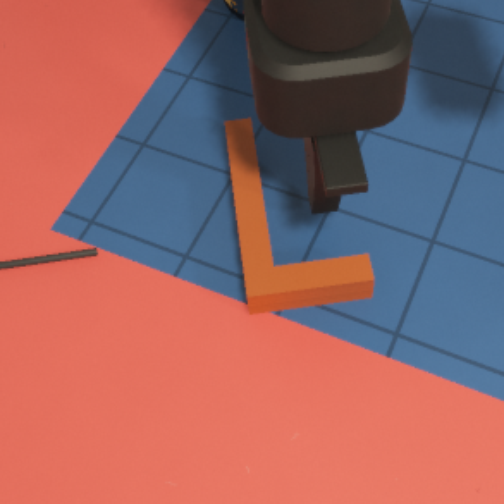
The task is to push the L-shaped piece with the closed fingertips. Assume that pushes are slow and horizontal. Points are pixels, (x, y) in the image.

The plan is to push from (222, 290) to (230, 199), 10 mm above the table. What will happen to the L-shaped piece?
It slides along with almost no turn.
